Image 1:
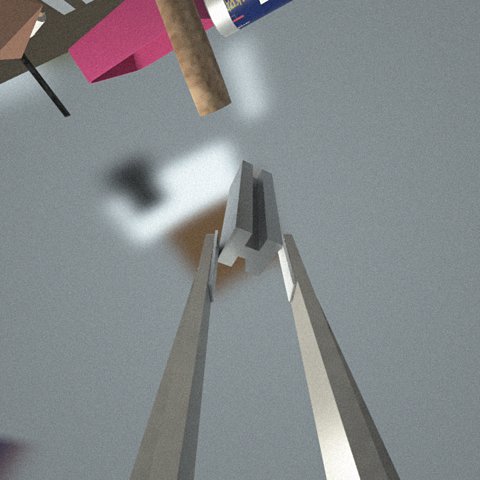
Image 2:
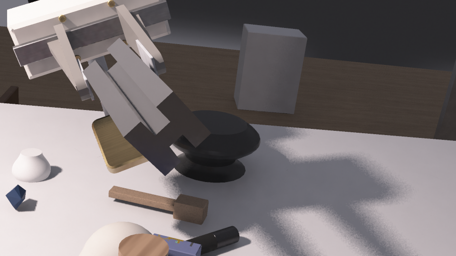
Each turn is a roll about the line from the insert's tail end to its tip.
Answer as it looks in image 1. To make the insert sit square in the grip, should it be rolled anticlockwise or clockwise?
Anticlockwise
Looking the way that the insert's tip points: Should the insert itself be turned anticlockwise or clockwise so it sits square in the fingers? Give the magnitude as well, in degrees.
Anticlockwise, 24°
